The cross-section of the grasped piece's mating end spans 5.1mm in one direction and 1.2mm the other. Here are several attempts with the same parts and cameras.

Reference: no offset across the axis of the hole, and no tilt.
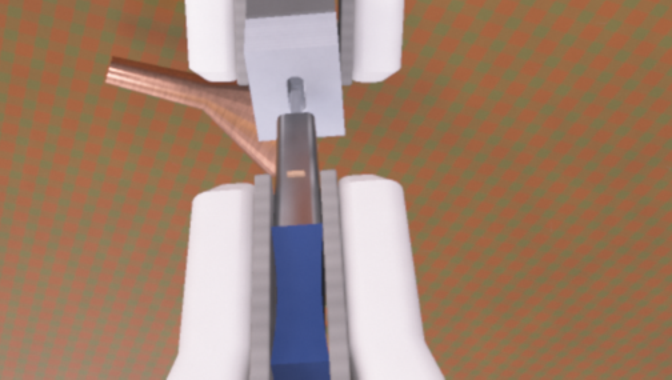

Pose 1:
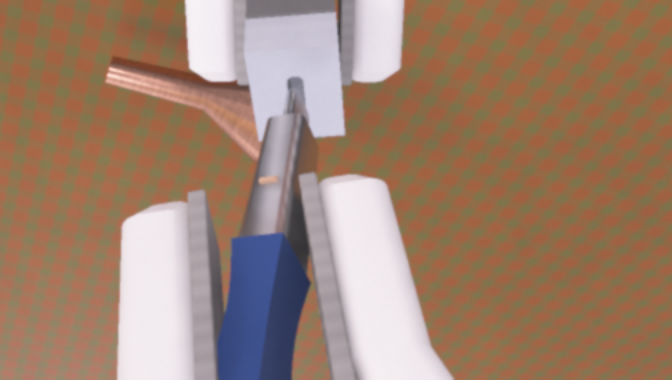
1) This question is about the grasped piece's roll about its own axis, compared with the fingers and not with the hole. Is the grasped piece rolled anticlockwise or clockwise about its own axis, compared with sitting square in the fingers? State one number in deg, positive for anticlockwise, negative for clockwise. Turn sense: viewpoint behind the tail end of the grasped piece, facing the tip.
14

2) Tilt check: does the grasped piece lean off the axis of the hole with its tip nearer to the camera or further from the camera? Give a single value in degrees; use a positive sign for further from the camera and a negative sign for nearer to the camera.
0

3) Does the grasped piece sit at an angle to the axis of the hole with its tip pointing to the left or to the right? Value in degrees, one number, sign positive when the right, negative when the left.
8

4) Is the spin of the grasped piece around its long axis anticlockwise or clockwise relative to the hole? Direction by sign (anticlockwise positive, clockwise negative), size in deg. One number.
14

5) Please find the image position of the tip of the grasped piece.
[298, 102]

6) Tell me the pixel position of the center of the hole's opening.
[296, 95]

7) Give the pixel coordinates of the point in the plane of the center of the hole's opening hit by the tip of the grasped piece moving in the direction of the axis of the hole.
[297, 69]

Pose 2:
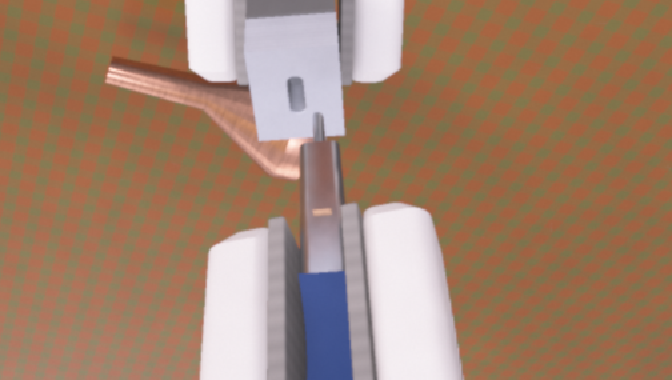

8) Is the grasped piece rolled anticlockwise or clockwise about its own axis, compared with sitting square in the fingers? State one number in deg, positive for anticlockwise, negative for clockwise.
-11

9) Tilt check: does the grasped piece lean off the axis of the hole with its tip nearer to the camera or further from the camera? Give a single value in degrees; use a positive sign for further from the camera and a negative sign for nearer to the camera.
-3

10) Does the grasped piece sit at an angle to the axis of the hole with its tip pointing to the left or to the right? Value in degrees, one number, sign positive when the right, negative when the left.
0

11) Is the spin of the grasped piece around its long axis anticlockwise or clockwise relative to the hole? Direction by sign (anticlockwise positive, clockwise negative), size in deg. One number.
0

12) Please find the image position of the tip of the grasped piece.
[319, 125]

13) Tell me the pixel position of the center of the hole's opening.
[296, 95]

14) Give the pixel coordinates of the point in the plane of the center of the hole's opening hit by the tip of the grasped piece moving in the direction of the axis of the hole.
[316, 84]

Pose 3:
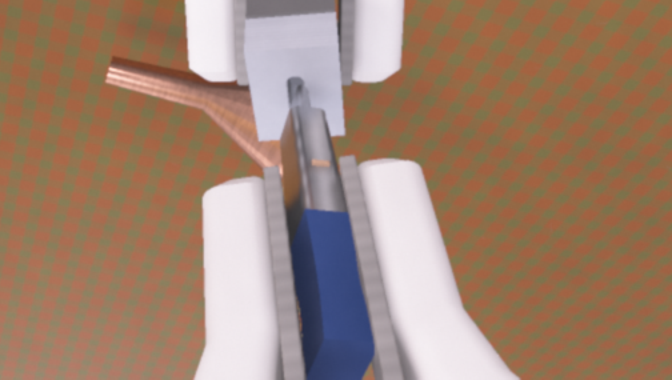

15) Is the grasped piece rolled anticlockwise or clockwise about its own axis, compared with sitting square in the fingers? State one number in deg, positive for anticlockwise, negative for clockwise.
-19

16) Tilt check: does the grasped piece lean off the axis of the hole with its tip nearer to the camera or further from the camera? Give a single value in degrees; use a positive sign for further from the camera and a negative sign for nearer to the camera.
3

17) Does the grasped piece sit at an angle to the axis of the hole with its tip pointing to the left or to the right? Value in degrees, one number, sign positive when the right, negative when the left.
-5

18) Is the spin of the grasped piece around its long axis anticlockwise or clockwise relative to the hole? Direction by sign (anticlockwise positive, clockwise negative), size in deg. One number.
-19

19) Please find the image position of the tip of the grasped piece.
[297, 98]

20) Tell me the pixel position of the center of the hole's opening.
[296, 95]

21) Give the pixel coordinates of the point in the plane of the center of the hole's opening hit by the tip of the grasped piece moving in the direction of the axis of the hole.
[297, 96]

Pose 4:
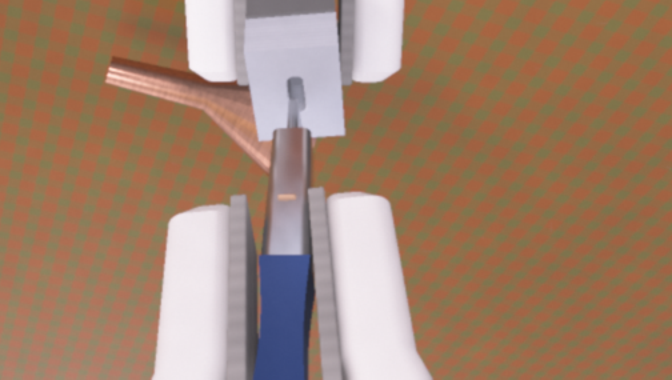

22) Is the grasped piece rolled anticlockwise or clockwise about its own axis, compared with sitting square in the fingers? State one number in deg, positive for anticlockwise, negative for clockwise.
0

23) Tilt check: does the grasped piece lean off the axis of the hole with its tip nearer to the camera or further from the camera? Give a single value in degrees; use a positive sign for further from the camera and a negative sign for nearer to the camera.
-7

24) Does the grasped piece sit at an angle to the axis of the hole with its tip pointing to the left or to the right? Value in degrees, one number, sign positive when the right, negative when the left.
3

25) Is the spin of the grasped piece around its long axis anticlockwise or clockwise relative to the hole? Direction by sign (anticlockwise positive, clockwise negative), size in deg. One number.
0

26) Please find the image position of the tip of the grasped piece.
[295, 110]

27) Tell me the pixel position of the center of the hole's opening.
[296, 95]

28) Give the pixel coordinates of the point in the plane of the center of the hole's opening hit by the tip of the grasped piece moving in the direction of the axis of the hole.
[294, 95]

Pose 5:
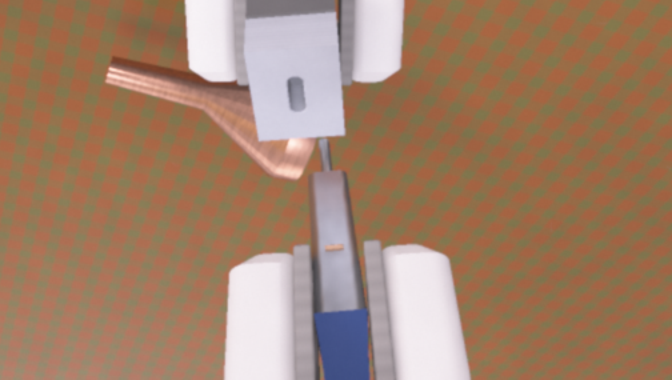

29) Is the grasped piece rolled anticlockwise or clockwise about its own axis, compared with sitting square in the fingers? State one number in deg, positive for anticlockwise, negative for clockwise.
0

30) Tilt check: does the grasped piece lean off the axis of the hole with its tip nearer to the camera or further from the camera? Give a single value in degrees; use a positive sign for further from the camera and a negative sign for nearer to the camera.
-8

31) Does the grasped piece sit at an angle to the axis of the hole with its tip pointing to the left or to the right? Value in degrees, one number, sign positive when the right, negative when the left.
-2

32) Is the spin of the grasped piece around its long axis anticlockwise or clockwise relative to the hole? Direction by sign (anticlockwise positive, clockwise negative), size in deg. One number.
0

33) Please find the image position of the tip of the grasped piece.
[324, 149]

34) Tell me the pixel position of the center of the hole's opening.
[296, 95]

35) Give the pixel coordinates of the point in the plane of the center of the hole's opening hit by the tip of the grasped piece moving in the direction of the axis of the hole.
[321, 101]

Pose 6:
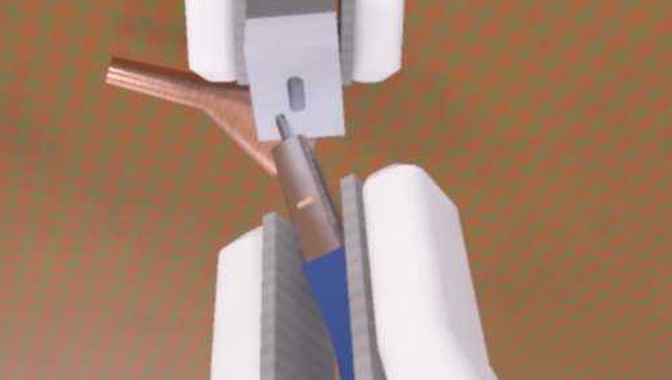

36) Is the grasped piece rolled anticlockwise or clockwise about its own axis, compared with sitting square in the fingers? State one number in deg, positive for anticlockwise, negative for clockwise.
-14

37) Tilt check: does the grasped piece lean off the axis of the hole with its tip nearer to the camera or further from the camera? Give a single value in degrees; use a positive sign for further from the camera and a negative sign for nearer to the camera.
0

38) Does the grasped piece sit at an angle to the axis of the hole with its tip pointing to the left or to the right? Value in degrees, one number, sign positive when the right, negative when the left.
-14

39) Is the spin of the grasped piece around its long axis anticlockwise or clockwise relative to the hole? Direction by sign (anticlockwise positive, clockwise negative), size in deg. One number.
17

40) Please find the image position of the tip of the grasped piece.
[285, 125]

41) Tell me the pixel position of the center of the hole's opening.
[296, 95]

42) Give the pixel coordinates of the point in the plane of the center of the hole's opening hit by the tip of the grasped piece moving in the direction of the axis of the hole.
[285, 101]

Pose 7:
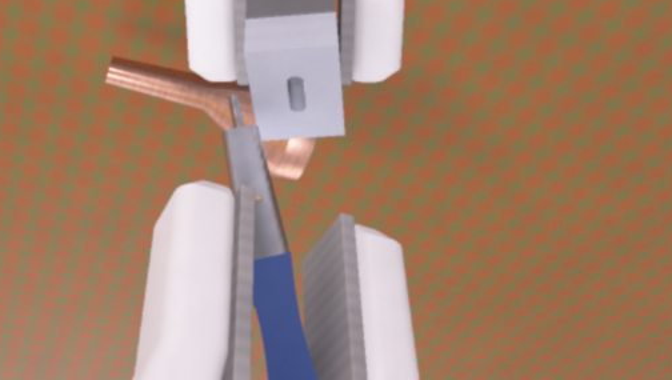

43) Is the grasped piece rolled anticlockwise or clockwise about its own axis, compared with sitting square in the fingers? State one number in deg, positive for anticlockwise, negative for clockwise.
28

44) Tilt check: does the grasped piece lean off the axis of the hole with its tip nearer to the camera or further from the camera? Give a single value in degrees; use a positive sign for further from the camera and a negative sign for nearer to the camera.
-13

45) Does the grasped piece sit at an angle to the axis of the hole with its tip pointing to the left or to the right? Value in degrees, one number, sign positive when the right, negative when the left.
-12

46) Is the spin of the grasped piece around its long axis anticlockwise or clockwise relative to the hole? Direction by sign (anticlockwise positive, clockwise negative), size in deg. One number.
-1

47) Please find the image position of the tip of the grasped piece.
[234, 105]

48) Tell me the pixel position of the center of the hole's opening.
[296, 95]

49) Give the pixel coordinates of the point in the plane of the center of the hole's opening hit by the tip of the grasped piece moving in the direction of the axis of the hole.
[234, 100]
